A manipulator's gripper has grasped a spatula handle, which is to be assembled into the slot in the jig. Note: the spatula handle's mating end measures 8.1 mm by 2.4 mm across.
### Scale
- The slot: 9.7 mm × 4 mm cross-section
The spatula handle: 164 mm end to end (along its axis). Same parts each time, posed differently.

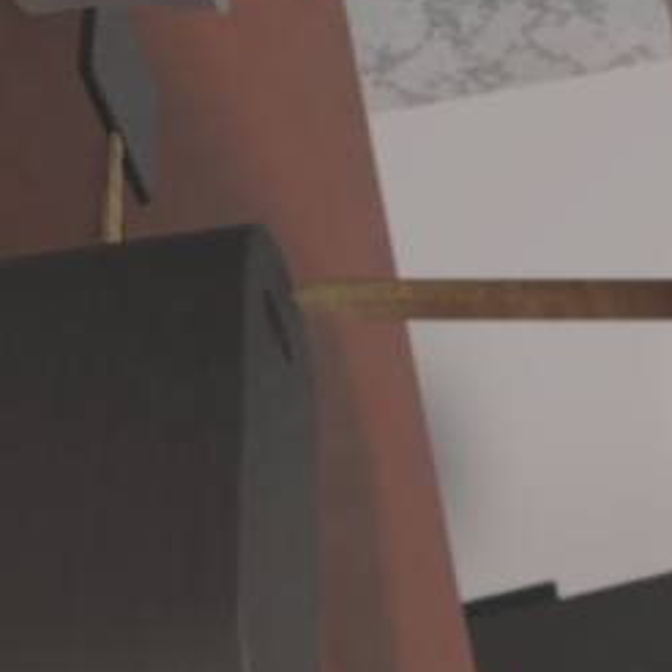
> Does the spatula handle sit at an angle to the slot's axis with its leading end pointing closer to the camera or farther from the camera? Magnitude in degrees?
Farther, 8°

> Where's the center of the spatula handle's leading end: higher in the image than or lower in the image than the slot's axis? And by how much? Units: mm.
Higher, 2 mm

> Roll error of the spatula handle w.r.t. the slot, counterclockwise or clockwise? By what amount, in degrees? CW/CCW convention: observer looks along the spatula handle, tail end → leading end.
Counterclockwise, 20°
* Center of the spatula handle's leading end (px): x=300, y=299

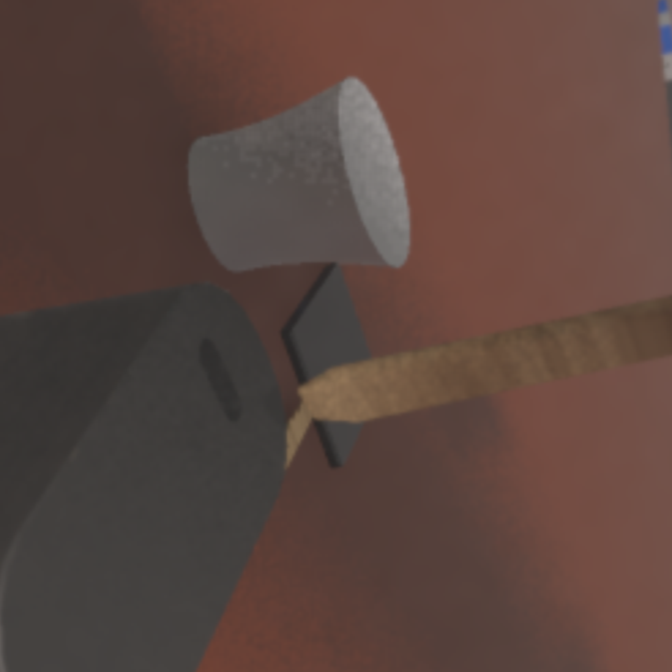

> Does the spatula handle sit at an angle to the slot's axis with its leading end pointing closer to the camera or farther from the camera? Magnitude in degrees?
Closer, 5°

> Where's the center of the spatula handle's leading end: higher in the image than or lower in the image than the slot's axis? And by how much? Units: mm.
Lower, 4 mm

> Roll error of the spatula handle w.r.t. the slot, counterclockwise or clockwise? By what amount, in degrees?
Counterclockwise, 20°
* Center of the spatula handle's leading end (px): x=308, y=403

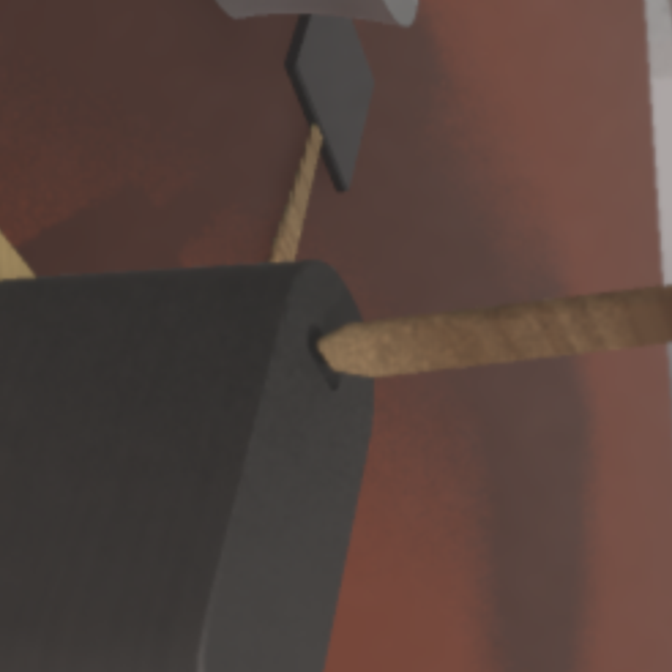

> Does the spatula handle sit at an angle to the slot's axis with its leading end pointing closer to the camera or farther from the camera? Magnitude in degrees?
Farther, 4°

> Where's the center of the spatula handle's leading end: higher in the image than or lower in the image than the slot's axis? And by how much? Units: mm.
0 mm

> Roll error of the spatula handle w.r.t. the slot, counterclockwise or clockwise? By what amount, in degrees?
Clockwise, 1°
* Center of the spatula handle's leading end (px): x=328, y=354

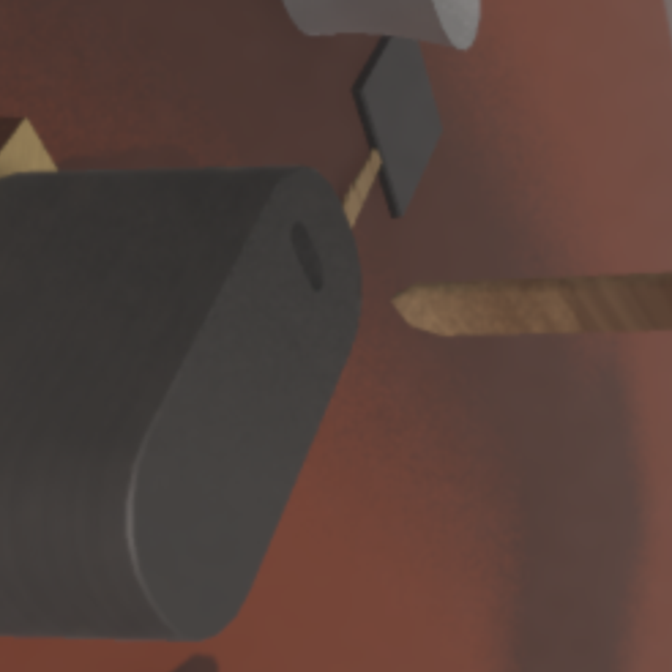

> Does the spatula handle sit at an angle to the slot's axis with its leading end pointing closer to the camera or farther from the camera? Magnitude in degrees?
Farther, 19°

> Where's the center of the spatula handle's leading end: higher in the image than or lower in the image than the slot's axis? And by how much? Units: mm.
Lower, 6 mm

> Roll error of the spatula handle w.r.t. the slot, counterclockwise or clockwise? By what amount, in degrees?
Counterclockwise, 4°
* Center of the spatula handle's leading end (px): x=404, y=310

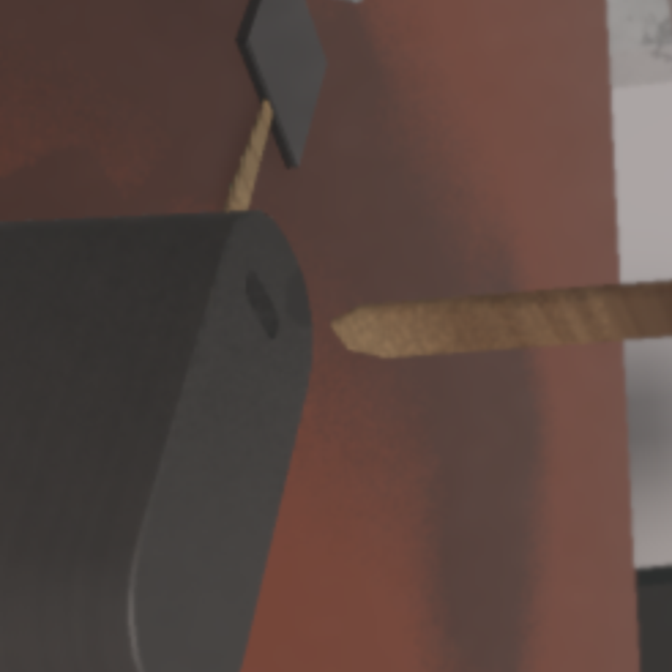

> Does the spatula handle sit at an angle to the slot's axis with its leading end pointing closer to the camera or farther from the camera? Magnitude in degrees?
Farther, 10°

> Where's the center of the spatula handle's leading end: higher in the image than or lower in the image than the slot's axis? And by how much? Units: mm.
Lower, 4 mm

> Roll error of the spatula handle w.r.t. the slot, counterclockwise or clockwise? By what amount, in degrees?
0°
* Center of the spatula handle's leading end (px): x=342, y=333

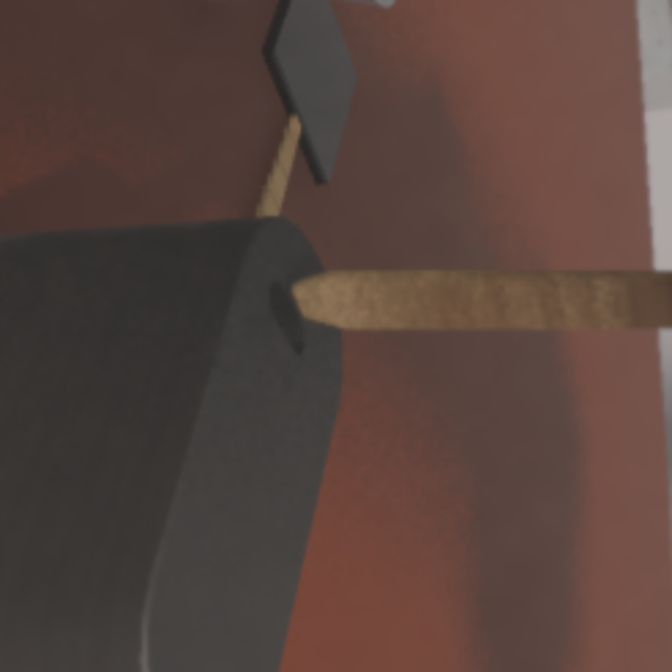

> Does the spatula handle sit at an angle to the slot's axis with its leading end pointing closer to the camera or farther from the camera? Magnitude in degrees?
Closer, 4°

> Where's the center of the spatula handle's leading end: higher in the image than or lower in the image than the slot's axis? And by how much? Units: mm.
Higher, 2 mm

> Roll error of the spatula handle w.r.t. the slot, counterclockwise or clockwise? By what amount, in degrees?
Counterclockwise, 1°
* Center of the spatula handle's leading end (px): x=300, y=299

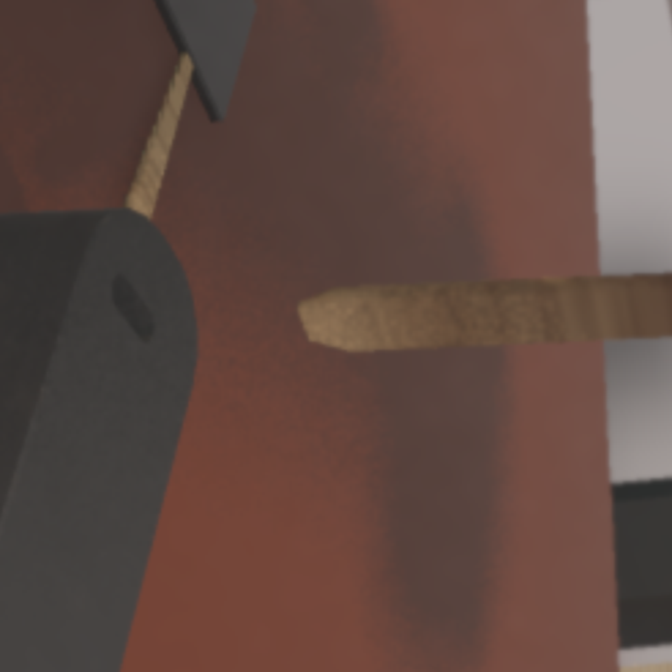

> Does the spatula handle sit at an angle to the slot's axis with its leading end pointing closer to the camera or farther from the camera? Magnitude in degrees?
Closer, 1°

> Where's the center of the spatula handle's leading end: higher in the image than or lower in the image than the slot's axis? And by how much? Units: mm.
Lower, 2 mm

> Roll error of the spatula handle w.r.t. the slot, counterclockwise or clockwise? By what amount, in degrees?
Clockwise, 13°
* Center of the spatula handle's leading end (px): x=305, y=321

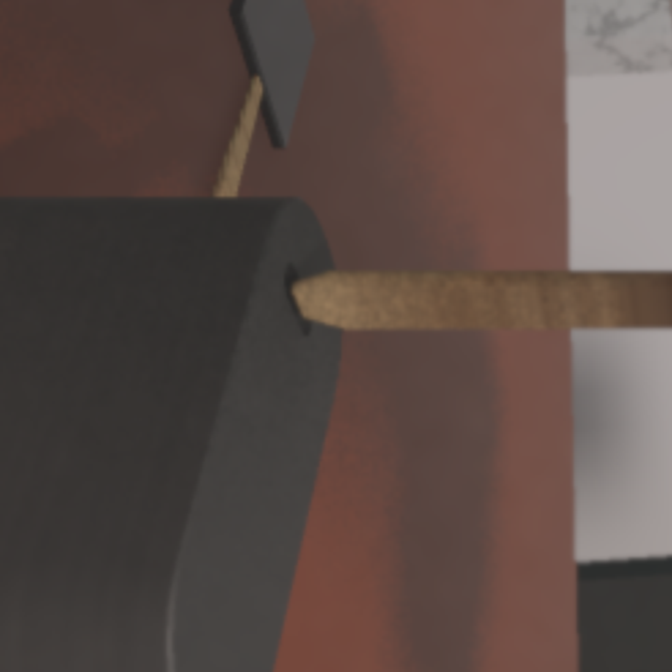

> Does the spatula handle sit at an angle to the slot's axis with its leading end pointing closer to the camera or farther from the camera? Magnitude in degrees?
0°

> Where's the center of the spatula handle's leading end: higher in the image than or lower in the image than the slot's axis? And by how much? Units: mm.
0 mm

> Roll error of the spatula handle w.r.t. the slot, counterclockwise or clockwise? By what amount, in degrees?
0°
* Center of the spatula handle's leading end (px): x=300, y=299
